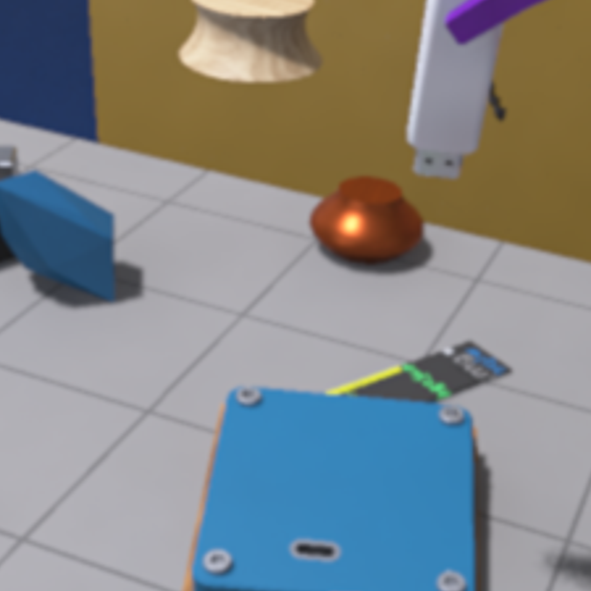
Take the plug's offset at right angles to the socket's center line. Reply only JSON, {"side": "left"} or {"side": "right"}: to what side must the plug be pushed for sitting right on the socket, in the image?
{"side": "left"}
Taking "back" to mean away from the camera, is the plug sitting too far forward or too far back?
too far back
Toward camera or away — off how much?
21.6 mm away from the camera.
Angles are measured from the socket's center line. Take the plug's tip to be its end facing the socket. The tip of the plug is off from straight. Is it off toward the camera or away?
away
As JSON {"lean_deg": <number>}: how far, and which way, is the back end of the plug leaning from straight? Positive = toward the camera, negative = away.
{"lean_deg": 7}
